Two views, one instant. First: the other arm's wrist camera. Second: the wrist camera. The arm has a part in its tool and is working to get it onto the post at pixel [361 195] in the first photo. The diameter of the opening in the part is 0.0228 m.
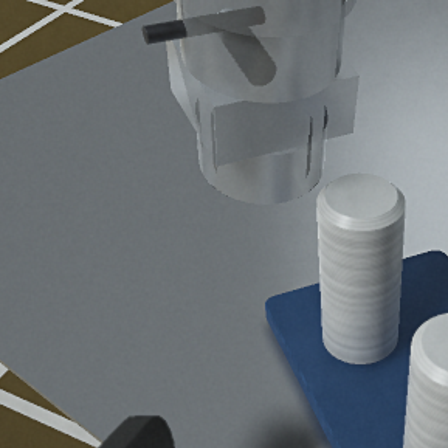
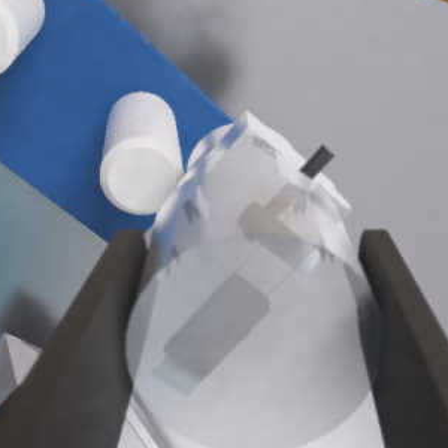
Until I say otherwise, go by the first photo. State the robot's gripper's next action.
Swing the part's tail end 5° left and 5° to the far side, pivoting on its leading end. Move the part 22.9 mm right and 11.1 mm to the near side. Then push it straight on.
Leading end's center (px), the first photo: (262, 161)
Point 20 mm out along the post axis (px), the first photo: (361, 119)
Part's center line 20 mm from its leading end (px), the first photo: (262, 90)
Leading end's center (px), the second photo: (243, 178)
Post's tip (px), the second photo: (142, 179)
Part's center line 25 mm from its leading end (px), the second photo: (246, 214)
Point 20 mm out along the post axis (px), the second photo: (142, 211)
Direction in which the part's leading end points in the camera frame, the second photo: [-0.05, -0.36, 0.93]
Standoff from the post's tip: 1.9 mm
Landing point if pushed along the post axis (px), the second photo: (242, 175)
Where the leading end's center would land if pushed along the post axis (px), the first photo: (262, 168)
